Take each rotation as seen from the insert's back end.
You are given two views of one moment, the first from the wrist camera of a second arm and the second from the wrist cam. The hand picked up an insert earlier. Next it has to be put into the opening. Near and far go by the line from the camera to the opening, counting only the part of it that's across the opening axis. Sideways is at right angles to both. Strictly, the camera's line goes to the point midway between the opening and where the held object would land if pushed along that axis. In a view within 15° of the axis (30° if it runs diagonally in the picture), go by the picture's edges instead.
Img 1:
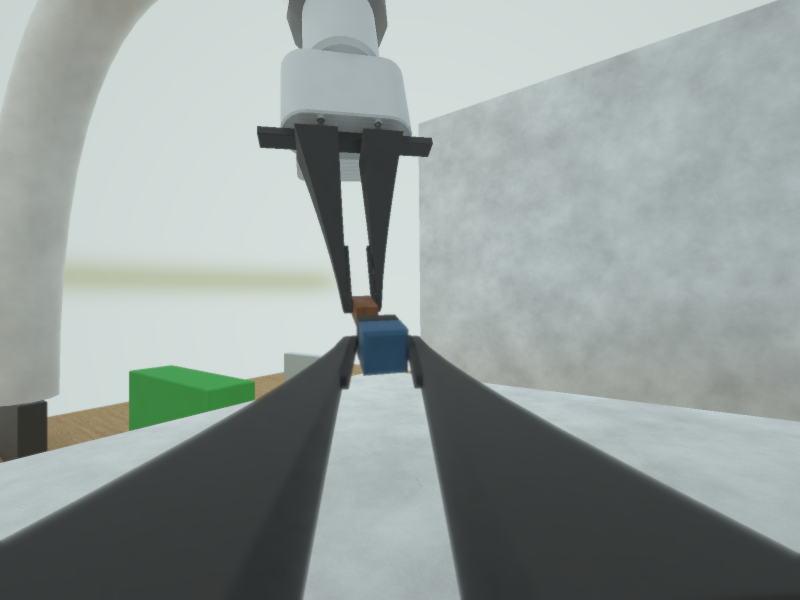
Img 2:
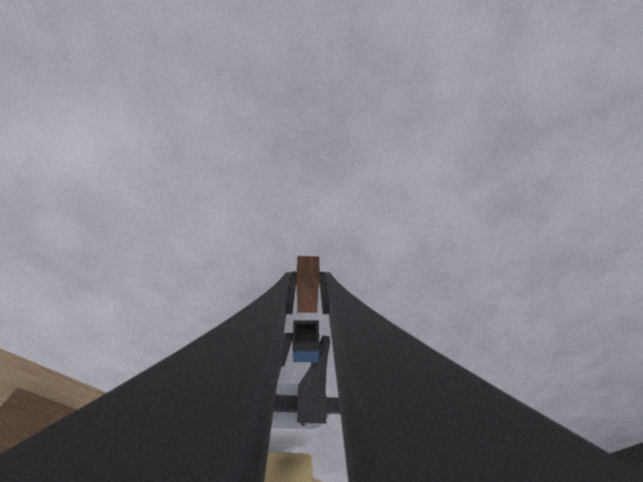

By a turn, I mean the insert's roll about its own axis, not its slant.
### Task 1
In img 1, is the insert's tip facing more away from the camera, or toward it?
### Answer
Toward
